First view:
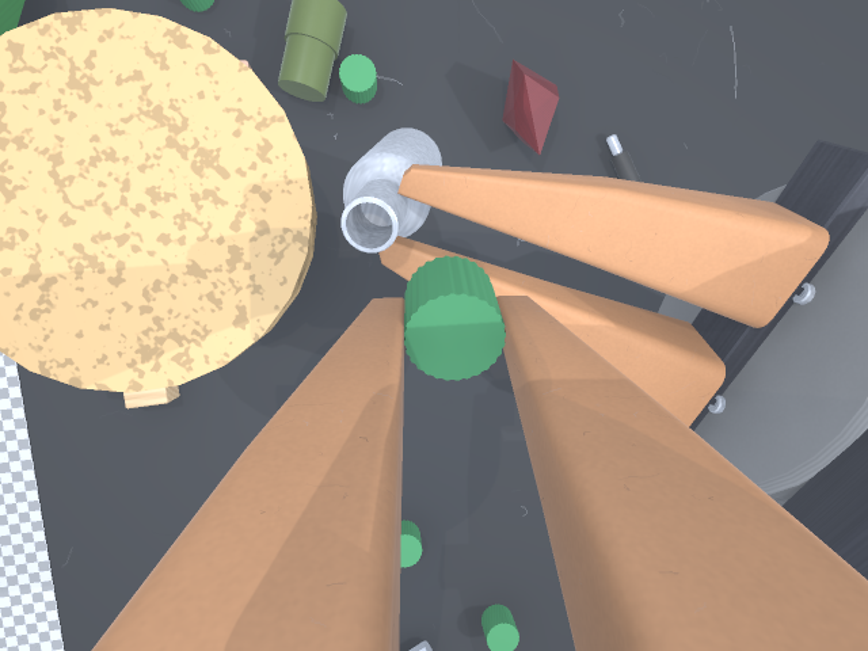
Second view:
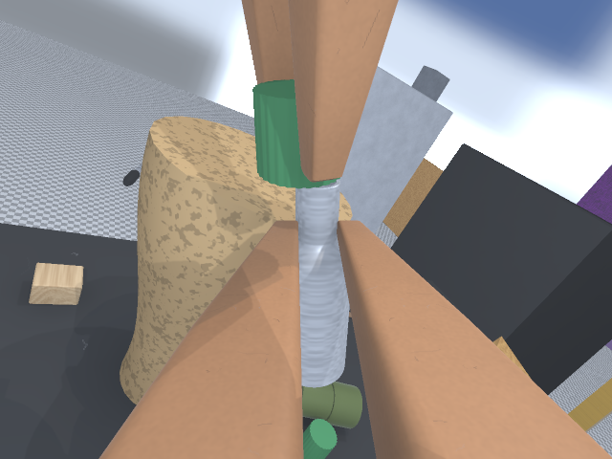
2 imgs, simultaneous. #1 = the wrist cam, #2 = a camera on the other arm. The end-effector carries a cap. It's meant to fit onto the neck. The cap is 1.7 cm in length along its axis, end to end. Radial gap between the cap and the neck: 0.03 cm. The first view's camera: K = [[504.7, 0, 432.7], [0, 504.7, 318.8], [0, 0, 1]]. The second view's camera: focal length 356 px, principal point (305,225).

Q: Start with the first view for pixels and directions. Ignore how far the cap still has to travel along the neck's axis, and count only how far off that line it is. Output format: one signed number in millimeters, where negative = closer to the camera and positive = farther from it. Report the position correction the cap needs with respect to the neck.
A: -5.5

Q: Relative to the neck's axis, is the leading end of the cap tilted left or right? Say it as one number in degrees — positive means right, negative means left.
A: -7
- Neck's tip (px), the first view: (369,226)
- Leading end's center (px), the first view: (449,296)
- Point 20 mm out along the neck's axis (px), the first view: (348,259)
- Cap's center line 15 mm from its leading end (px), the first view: (454,334)
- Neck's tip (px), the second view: (318,181)
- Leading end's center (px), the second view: (300,169)
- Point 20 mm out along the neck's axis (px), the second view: (320,106)
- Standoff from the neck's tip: 9.4 mm
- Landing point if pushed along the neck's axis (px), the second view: (300,209)
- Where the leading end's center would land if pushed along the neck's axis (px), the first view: (451,278)
